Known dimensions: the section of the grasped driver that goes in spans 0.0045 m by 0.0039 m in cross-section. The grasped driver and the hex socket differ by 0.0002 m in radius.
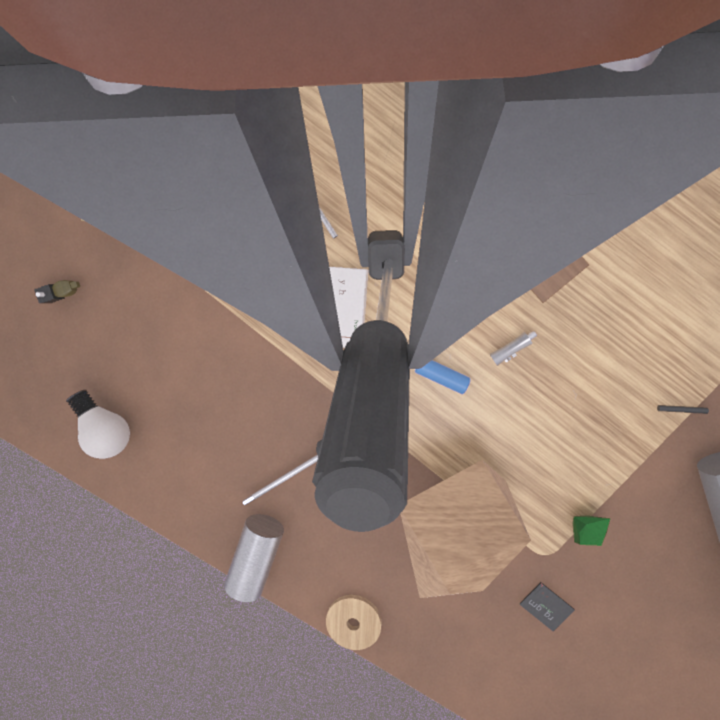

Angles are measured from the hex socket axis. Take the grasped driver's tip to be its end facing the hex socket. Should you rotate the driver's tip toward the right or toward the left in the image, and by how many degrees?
Toward the left, 5°

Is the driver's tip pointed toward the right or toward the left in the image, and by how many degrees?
Toward the right, 5°

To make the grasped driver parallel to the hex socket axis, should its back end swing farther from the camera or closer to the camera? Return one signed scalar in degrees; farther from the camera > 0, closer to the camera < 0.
1

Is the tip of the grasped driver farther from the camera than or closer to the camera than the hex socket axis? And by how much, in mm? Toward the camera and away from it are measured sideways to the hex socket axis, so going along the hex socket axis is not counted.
closer, 1 mm

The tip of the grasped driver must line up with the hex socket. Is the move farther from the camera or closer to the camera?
farther

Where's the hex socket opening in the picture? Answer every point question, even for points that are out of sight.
(386, 265)

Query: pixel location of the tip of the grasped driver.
(389, 262)

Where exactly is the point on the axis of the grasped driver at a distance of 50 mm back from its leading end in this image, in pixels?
(383, 309)

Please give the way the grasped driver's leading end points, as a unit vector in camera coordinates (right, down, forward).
[0.10, -0.52, 0.85]

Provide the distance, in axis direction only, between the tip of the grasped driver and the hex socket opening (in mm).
0 mm

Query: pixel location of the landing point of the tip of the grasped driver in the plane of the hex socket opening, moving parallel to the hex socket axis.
(389, 262)
